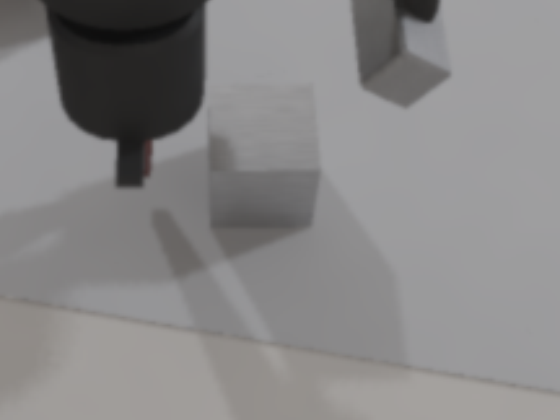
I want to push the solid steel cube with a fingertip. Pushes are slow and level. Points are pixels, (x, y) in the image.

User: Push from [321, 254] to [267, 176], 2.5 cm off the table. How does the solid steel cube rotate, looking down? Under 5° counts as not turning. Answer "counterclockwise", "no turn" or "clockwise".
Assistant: no turn
